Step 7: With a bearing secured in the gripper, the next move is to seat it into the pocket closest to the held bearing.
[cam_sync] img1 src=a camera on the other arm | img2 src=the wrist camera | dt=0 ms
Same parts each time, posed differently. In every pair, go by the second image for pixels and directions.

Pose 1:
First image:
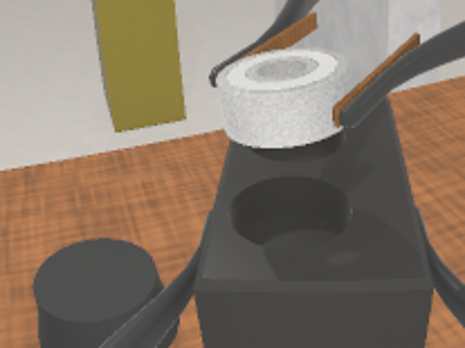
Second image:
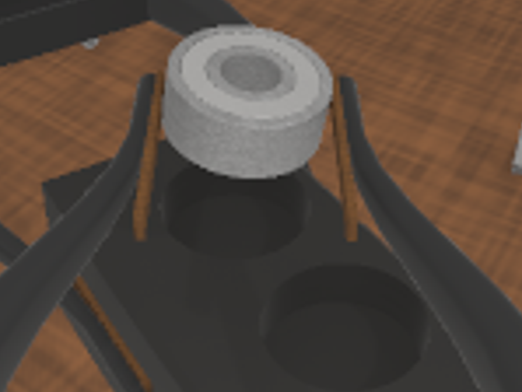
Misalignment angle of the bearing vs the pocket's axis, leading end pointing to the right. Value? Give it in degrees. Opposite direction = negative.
-7
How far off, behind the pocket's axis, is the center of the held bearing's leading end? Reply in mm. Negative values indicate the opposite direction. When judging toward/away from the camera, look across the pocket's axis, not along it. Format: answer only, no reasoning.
-2.3
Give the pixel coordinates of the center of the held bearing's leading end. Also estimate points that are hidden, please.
[241, 122]
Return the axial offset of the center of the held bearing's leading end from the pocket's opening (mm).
23.5 mm

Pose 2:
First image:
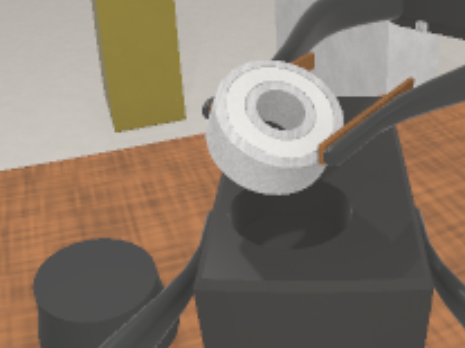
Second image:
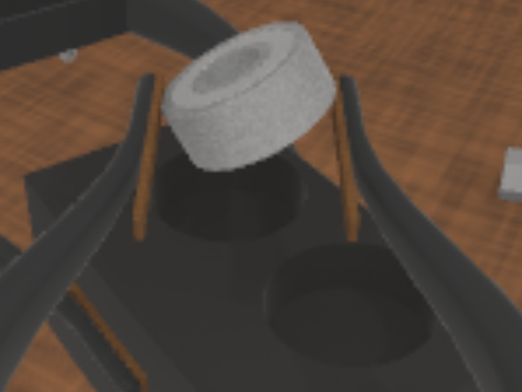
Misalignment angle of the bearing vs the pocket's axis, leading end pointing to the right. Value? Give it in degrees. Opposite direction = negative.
28
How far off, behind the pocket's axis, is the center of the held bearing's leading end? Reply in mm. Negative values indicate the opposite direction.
-0.6
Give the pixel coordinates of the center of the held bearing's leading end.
[262, 119]
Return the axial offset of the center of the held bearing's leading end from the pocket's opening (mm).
17.0 mm

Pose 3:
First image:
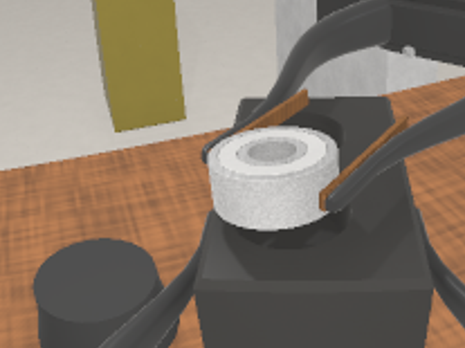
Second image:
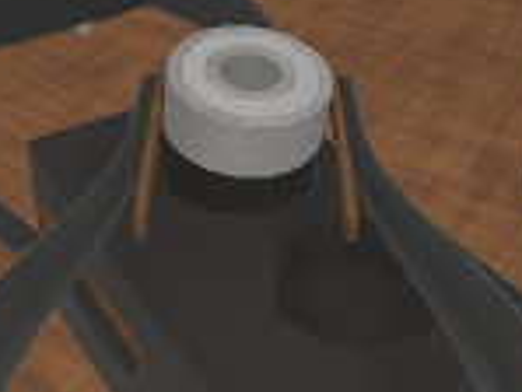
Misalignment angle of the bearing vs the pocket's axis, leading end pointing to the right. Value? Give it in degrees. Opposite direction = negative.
-6
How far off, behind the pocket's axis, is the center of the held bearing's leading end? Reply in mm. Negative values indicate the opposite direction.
3.8
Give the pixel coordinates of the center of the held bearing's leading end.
[242, 123]
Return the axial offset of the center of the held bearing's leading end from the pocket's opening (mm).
5.8 mm

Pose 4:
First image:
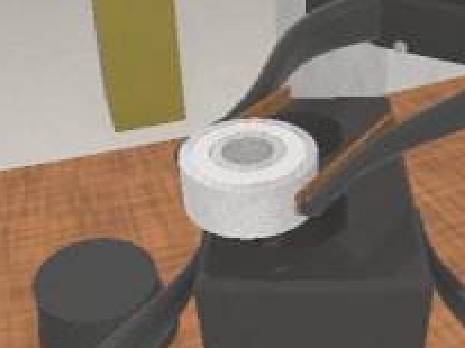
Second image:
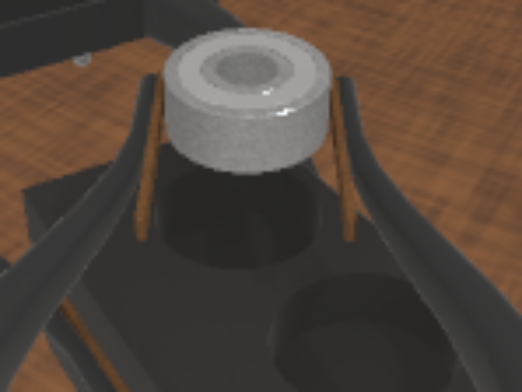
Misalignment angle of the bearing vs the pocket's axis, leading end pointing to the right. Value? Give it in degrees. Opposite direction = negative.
0
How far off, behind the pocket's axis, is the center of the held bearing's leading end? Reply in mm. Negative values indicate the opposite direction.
12.2
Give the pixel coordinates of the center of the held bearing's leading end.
[246, 123]
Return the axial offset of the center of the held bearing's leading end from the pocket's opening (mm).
10.7 mm
